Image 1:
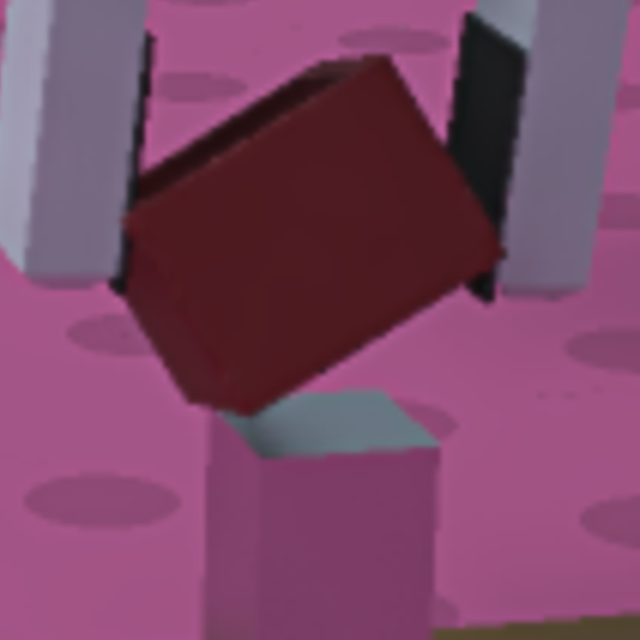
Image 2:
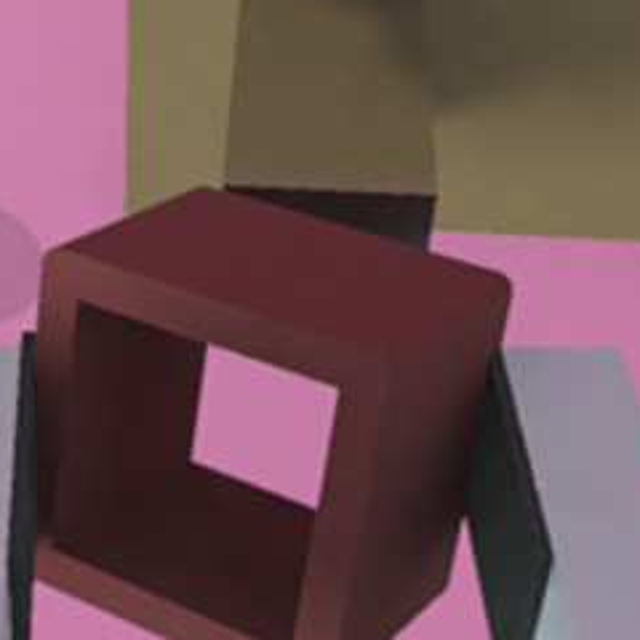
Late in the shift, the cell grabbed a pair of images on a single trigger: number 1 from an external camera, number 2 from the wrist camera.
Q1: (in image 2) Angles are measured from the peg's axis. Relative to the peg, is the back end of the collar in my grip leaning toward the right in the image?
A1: No
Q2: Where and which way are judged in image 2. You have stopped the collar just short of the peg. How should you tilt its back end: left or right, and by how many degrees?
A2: Right, 27°
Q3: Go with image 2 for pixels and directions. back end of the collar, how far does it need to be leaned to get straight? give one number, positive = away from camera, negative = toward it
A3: +20°
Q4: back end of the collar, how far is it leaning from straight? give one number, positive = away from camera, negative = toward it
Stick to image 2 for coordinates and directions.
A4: -20°
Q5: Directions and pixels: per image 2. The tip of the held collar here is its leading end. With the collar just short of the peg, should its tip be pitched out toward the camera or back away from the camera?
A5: Out toward the camera
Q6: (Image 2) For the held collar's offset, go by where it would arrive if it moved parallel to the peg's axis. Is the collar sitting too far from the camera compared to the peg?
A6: Yes
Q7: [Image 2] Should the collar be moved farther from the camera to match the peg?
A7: No
